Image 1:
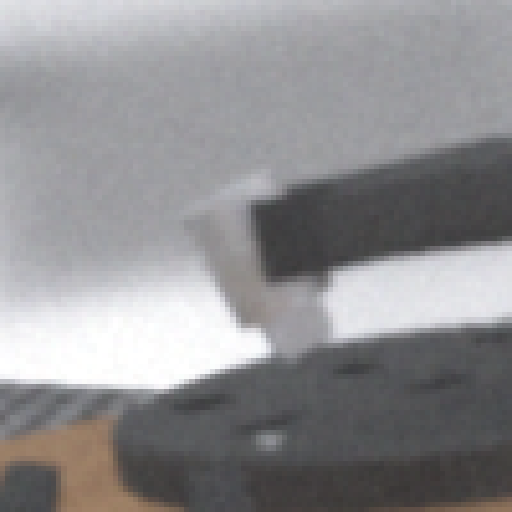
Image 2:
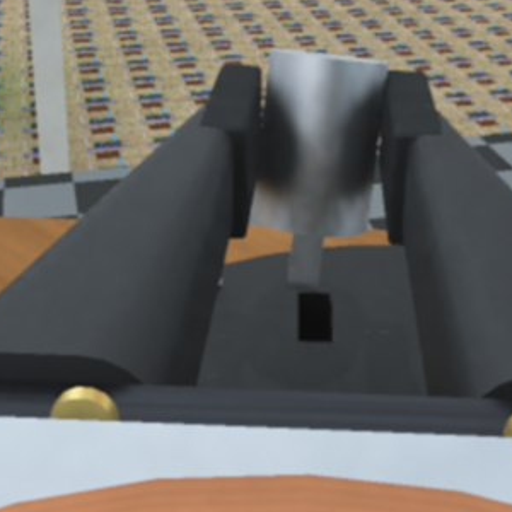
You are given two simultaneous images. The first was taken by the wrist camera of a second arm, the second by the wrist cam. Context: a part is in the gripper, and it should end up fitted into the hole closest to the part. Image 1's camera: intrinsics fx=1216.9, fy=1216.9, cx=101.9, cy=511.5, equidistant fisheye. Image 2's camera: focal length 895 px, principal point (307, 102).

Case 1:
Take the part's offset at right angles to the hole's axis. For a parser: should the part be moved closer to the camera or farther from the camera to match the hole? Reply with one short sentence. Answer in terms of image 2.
It should be moved farther from the camera.

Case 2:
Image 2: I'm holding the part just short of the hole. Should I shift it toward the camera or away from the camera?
I should shift it away from the camera.

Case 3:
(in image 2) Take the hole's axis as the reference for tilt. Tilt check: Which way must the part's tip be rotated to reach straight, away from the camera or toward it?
The tip must be rotated 18° away from the camera.

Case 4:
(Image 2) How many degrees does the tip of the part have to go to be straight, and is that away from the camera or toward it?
18°, away from the camera

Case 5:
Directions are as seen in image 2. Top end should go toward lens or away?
toward

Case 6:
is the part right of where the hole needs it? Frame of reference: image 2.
no

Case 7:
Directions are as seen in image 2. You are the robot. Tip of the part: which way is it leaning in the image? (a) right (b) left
b

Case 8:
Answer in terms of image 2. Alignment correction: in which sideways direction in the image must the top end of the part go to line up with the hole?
Left
